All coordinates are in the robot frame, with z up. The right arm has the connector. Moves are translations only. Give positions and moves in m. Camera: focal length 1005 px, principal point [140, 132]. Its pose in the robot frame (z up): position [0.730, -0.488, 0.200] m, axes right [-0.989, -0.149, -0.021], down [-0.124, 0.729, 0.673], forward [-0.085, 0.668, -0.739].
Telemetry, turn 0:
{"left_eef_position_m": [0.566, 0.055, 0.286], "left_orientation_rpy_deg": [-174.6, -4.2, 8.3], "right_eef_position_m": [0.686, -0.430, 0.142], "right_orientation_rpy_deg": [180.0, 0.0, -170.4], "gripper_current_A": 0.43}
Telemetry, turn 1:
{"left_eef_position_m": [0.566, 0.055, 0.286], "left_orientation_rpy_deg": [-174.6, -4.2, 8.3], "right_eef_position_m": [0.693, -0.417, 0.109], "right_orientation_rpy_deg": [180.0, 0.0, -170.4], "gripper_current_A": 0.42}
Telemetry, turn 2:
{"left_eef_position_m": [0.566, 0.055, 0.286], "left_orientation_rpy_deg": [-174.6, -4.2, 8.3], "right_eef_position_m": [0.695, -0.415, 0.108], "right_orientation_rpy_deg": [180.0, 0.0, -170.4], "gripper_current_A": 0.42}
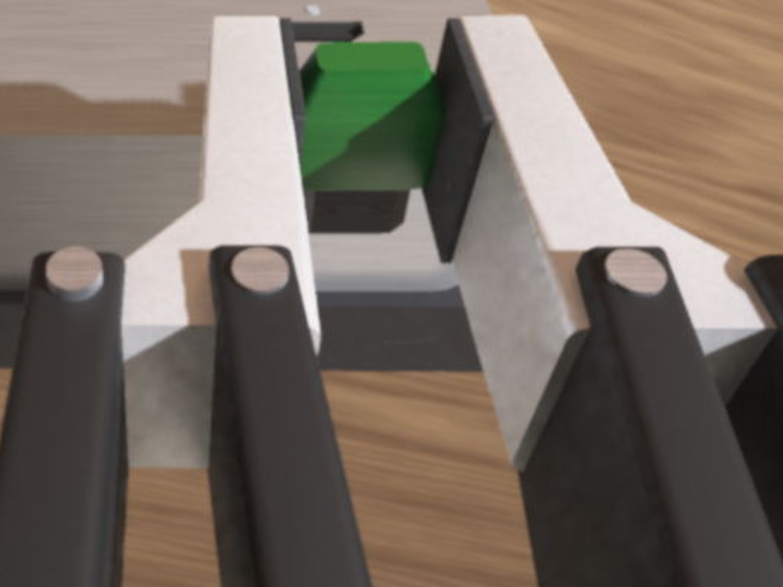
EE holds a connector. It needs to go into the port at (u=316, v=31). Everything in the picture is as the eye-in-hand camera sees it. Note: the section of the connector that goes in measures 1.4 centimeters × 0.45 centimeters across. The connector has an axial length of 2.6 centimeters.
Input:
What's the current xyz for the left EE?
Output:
[0.566, 0.055, 0.286]
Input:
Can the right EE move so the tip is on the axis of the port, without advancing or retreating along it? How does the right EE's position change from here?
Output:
[-0.001, 0.000, -0.041]
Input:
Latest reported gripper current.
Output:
0.42 A
